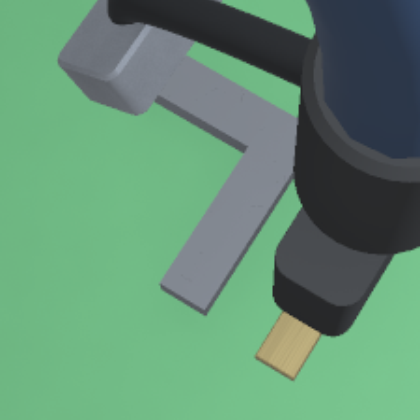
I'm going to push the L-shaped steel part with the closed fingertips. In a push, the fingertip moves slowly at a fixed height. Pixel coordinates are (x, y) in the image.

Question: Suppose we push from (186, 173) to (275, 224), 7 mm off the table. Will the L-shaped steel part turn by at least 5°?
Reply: Yes.
